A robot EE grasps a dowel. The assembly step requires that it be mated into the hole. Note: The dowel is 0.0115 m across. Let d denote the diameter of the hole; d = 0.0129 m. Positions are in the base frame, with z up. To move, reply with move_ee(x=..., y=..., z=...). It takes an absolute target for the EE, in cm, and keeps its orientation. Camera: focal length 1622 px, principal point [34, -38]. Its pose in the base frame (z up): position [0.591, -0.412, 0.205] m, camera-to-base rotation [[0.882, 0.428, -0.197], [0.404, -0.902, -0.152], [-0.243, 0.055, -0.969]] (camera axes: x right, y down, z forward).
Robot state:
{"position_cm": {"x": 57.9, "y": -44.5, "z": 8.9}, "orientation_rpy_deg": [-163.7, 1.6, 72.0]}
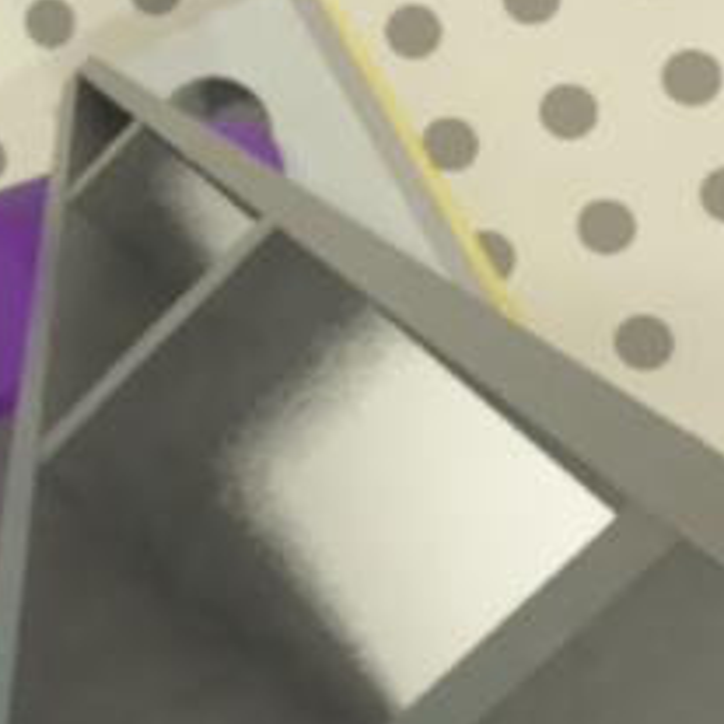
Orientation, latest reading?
[-163.7, 1.6, 72.0]

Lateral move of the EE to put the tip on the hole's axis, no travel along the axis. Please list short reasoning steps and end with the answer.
Now at {"x": 57.9, "y": -44.5, "z": 8.9}
Move by {"x": -0.4, "y": 0.1, "z": 0.0}
x: 57.9 - 0.4 = 57.5
y: -44.5 + 0.1 = -44.4
z: 8.9 + 0.0 = 8.9
Answer: move_ee(x=57.5, y=-44.4, z=8.9)

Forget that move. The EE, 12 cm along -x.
move_ee(x=45.9, y=-44.5, z=8.9)
